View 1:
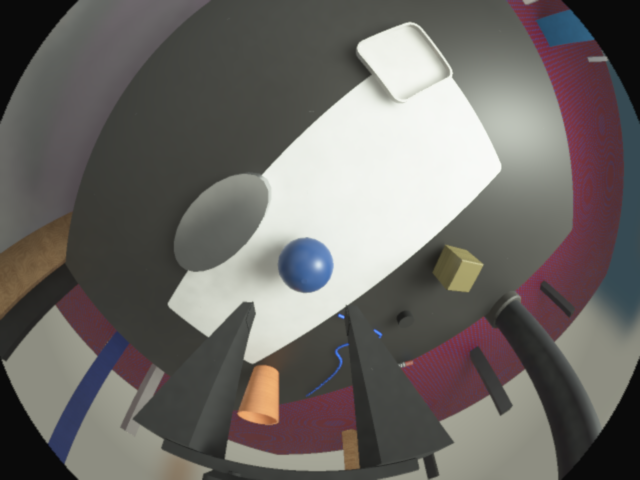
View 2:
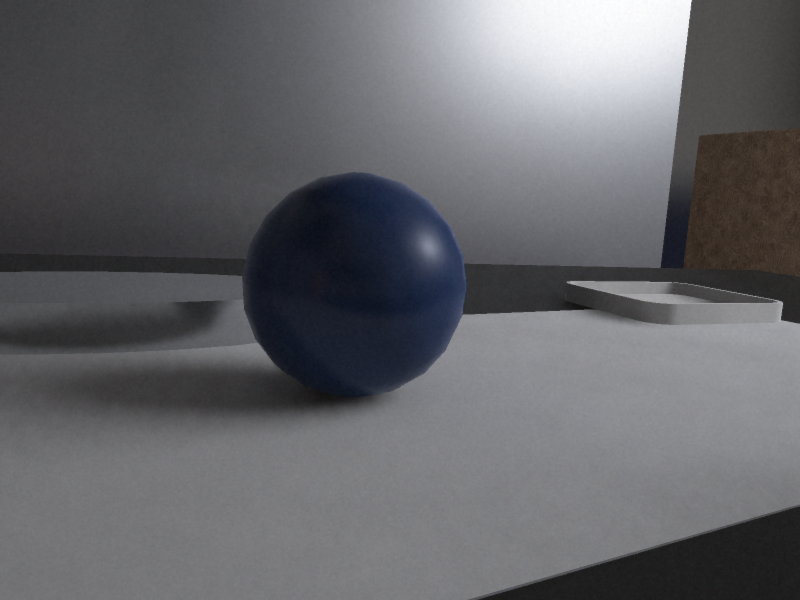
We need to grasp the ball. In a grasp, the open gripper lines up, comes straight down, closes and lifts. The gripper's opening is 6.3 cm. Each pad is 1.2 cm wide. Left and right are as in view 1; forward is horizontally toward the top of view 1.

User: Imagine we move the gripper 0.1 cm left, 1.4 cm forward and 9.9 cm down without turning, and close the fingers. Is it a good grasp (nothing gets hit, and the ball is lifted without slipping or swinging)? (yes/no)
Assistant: no

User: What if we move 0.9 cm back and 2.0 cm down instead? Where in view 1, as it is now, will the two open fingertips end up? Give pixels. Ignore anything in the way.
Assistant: (262, 298) and (341, 301)

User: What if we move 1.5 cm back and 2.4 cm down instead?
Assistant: (264, 301) and (340, 304)

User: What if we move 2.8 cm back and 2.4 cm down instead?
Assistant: (266, 312) and (339, 315)

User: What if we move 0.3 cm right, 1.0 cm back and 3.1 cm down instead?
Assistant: (268, 292) and (343, 294)

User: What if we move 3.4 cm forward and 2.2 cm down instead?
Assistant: (255, 251) and (344, 253)

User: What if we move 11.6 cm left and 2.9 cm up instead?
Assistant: (121, 313) and (176, 329)

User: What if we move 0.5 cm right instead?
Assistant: (261, 307) and (351, 310)
